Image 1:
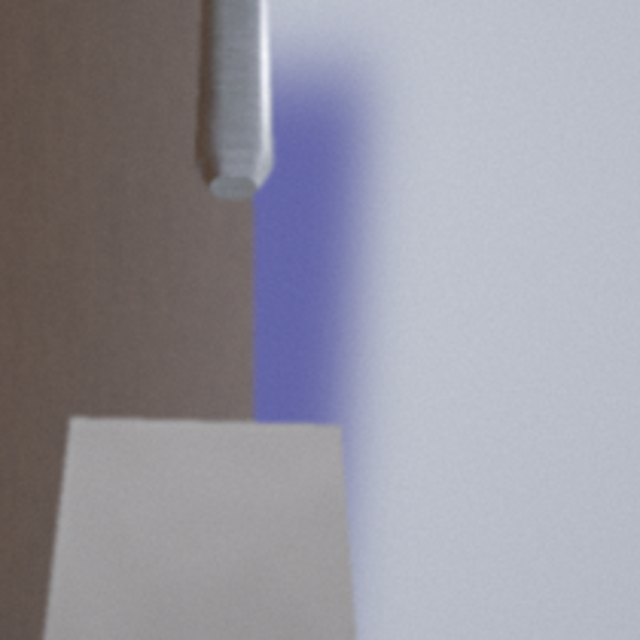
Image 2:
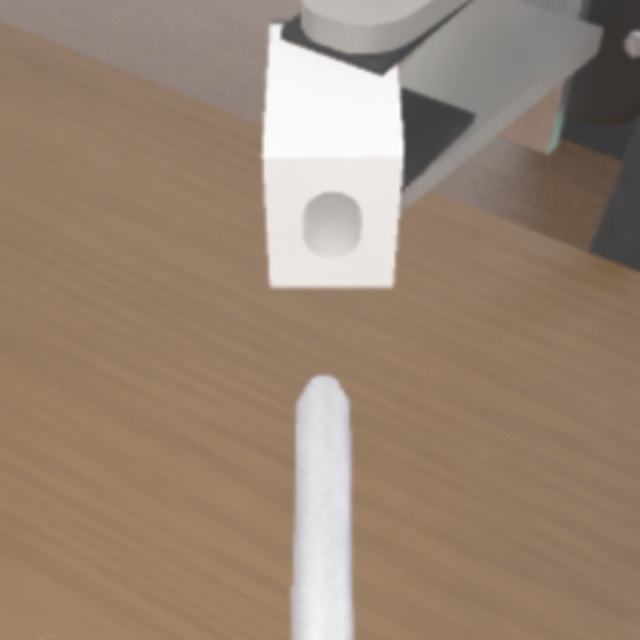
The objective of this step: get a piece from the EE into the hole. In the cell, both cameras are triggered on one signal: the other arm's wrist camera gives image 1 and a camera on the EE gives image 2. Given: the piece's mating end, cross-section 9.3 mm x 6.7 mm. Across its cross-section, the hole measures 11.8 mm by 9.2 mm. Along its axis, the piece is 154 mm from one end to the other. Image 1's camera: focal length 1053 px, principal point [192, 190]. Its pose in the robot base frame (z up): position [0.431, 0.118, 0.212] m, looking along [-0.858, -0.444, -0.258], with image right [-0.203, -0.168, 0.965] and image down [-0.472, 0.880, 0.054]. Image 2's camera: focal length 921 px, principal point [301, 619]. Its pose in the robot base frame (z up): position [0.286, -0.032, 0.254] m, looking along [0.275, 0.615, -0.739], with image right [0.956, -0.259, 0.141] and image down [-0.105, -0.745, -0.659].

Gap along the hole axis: 38 mm
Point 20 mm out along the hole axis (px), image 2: [332, 315]
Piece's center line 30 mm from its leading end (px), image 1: [234, 26]
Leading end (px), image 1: [233, 188]
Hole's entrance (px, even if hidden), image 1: [204, 478]
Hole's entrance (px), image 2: [332, 226]
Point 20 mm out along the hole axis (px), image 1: [208, 302]
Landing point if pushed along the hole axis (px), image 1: [232, 486]
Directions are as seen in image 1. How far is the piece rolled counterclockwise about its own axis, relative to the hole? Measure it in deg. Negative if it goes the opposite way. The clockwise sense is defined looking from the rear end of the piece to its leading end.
0
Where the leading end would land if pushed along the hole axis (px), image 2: [324, 210]
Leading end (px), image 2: [323, 391]
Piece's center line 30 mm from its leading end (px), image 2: [322, 583]
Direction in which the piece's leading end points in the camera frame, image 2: [0.02, -0.86, 0.52]
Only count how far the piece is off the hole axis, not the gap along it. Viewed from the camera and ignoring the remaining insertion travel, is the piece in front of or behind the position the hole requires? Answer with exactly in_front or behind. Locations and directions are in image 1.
behind
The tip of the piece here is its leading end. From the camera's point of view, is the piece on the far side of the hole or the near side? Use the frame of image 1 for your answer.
The far side
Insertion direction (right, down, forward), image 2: [0.01, -0.86, 0.51]
